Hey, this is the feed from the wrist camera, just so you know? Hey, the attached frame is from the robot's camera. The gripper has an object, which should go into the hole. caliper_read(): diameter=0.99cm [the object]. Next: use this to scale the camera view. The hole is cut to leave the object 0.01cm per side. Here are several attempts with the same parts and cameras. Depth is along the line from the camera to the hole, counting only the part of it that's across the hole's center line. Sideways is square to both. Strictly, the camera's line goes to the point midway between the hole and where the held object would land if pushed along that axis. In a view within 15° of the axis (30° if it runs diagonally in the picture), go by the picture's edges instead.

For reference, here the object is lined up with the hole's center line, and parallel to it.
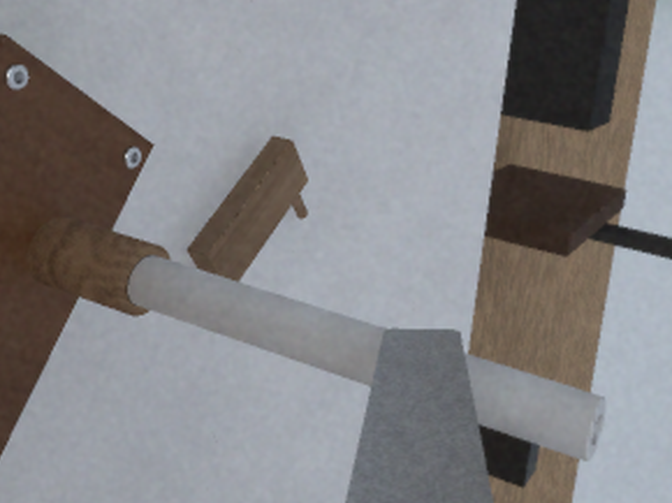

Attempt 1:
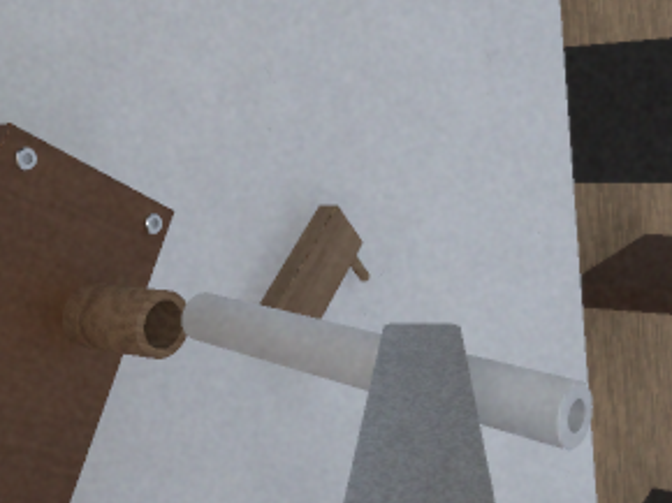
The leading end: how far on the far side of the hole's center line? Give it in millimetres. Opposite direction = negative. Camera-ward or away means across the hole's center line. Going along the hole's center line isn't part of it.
4.3

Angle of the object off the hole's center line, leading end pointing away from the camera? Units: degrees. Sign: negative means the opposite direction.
6

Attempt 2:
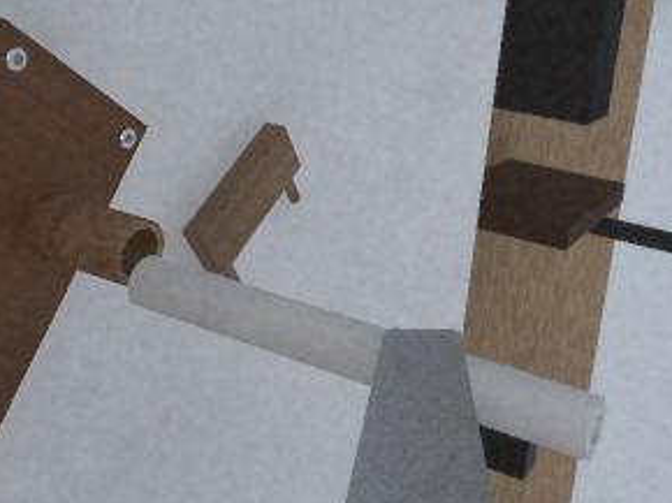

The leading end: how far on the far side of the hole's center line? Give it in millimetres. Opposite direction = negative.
-5.0

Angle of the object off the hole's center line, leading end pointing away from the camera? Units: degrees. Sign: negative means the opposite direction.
0

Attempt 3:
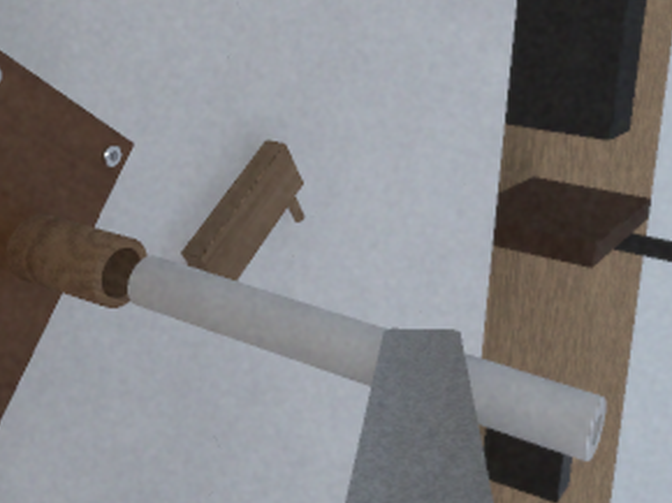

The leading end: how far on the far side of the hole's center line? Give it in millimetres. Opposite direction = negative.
0.1

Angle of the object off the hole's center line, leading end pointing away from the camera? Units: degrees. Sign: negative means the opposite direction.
-2

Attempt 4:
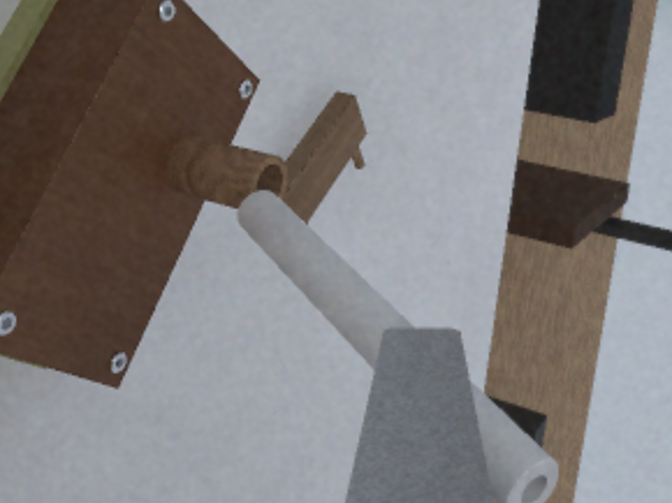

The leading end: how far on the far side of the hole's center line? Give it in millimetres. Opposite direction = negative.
-9.5

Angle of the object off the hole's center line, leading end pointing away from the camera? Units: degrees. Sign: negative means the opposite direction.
23

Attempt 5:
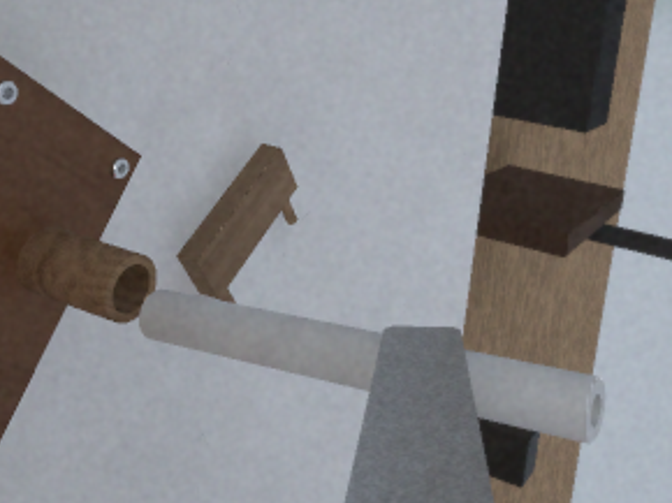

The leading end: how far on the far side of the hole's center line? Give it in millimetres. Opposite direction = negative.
2.1

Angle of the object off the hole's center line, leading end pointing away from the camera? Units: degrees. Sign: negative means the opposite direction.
6

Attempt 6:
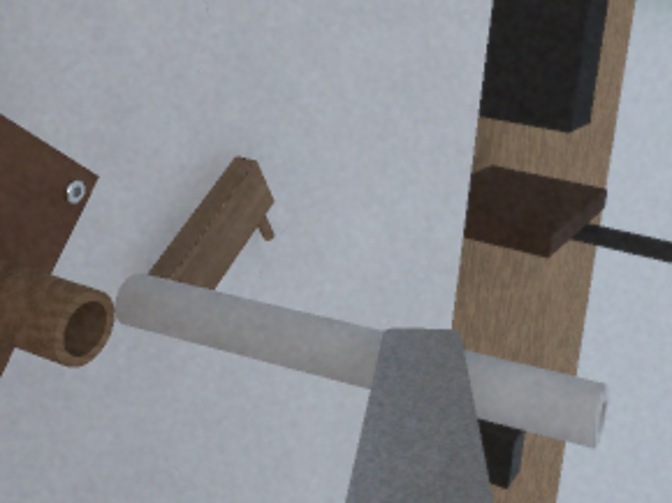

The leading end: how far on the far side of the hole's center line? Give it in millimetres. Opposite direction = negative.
8.4

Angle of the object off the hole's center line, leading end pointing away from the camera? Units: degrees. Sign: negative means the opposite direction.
-1

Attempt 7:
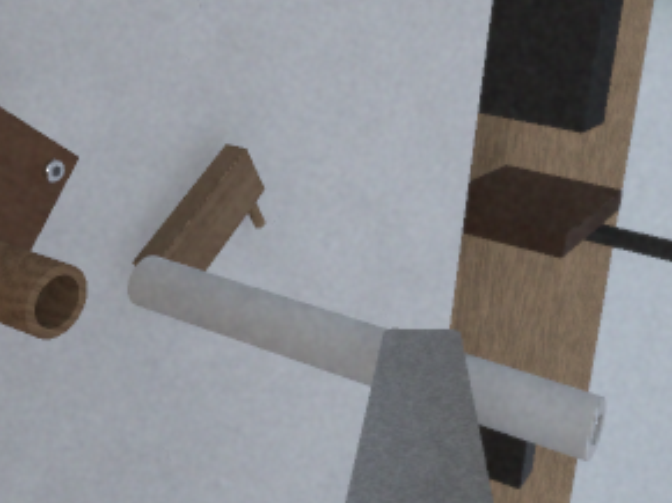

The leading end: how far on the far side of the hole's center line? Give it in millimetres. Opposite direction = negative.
9.9

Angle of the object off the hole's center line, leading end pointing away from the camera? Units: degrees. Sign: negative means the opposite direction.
0
